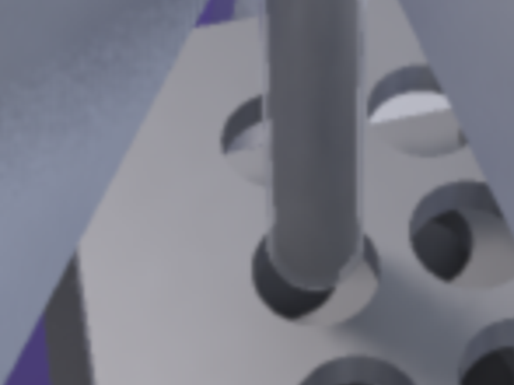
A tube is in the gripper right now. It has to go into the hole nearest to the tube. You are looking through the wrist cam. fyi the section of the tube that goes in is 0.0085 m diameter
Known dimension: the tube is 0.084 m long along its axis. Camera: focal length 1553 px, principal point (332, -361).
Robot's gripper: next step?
It's lined up and straight, so guide it straight in.
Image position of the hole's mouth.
(315, 267)
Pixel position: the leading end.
(315, 252)
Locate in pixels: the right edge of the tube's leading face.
(358, 251)
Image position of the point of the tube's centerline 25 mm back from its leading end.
(313, 56)
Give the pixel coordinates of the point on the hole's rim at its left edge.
(251, 268)
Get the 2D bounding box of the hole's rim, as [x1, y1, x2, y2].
[251, 212, 379, 325]
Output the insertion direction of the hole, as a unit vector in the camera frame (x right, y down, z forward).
[0.00, 0.84, 0.54]
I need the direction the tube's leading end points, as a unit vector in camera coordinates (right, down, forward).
[0.00, 0.84, 0.54]
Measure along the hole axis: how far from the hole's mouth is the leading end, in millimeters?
1.7 mm
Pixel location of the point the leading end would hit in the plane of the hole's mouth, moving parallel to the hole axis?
(315, 264)
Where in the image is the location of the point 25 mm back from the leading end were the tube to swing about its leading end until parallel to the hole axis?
(314, 56)
